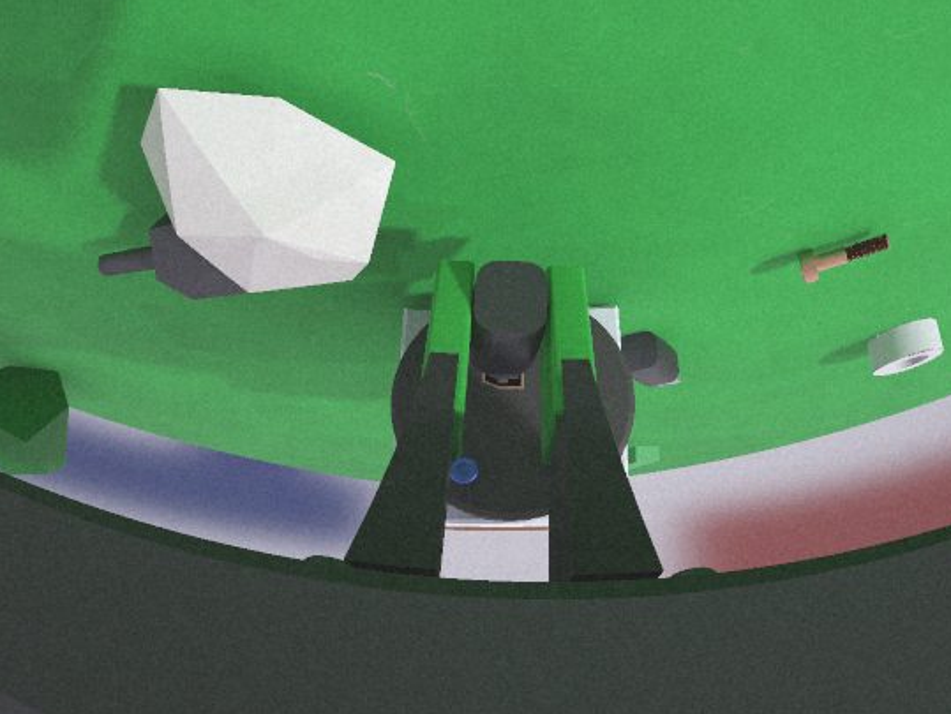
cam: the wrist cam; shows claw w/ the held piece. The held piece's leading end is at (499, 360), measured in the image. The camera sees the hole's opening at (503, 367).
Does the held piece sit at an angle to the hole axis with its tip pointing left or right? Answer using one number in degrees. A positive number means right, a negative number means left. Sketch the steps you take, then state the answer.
Tip at (499, 360)
30 mm back along its center line: (509, 308)
If it were straight, that would be at (502, 311)
The difference has a component of 6.5 px right
At about 6.14 px/mm, that's 6.5 / 6.14 = 1.1 mm
Its tail end leans asin(1.1 / 30) = 2° that way, so its tip points left
Answer: -2

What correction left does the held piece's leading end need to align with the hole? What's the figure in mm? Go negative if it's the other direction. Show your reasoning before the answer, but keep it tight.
Tip at (499, 360), hole at (503, 367)
Gap along the axis ≈ 8.9 mm
Pushed straight in, it lands at (499, 371)
Its miss has a component of 4.1 px left
Scale that way ≈ 4.63 px/mm
Offset = 4.1 / 4.63 = 0.9 mm
Answer: -0.9

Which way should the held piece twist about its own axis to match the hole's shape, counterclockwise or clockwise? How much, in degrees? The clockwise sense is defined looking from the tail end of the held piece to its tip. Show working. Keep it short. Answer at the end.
Across its tip, its midline runs from (482, 359) to (517, 361)
Matched to the hole, that would run from (482, 360) to (517, 360)
So it's rolled about 2° clockwise
Answer: counterclockwise, 2°

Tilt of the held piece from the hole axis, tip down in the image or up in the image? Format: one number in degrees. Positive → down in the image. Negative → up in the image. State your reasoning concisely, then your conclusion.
Tip at (499, 360)
30 mm back along its center line: (509, 308)
If it were straight, that would be at (502, 311)
The difference has a component of 3.2 px up in the image
At about 5.66 px/mm, that's 3.2 / 5.66 = 0.6 mm
Its tail end leans asin(0.6 / 30) = 1° that way, so its tip points down in the image
Answer: 1

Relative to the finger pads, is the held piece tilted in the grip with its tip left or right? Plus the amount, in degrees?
0°

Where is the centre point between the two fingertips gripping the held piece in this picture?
(508, 293)

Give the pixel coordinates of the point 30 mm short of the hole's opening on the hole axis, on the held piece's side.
(506, 324)

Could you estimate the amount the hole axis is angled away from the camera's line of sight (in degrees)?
15°

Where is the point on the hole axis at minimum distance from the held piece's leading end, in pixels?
(504, 356)
